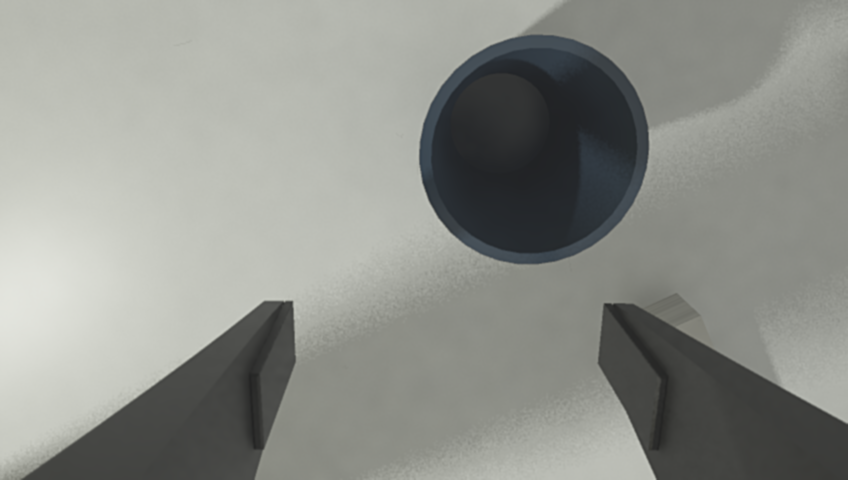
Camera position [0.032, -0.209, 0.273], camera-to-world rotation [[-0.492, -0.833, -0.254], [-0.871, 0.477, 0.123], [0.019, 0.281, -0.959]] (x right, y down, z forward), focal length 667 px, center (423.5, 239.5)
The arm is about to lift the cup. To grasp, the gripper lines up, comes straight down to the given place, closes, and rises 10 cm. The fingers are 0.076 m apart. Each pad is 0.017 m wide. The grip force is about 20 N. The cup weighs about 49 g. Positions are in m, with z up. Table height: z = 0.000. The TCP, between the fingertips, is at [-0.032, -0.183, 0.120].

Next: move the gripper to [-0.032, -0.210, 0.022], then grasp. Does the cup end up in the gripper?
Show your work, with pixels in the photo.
Open fingertips: [398, 194] and [595, 196]
Their height above the table: 0.022 m
Way in: clear.
The fingers overlap it by 0.059 m from their tips.
Width at the pads: 0.059 m
Once gripped, the pads press on it about 20° from head-on.
Weight: about 49 g
Center of mass: [512, 135], 0.024 m horizontally from the middle of where it's gripped
The pads can hold that.
Answer: Yes.
